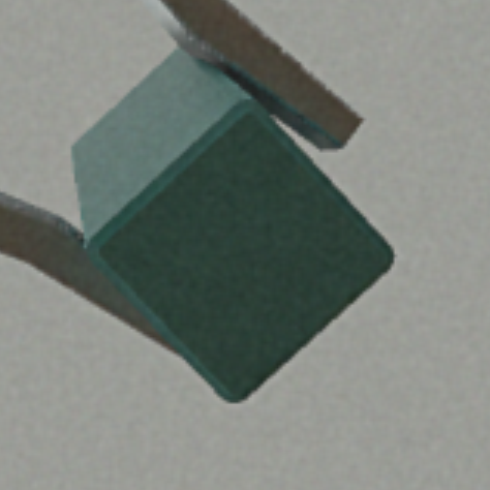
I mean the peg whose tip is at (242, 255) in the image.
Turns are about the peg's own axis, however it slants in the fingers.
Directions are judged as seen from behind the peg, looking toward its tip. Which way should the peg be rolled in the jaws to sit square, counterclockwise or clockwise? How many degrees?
Clockwise, 10°

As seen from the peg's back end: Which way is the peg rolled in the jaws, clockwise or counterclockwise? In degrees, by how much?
Counterclockwise, 10°

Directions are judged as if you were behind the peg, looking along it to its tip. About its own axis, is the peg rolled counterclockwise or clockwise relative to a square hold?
Counterclockwise

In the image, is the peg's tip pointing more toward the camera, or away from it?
Toward

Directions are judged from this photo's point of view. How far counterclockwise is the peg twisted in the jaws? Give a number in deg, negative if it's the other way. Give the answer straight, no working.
-10
